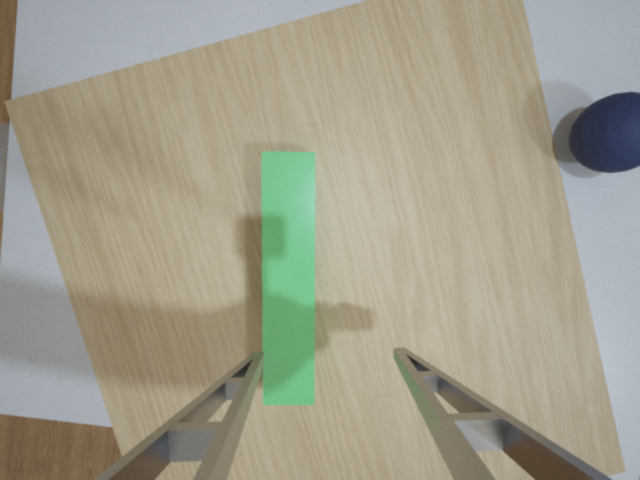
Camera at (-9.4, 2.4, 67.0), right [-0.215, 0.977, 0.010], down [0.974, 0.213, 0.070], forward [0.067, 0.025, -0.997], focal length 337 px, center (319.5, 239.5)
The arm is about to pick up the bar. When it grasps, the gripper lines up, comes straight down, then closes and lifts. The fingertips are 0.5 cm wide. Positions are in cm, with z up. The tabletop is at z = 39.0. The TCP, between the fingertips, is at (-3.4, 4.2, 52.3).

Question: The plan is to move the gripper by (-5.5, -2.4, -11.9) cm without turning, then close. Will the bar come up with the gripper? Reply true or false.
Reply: false
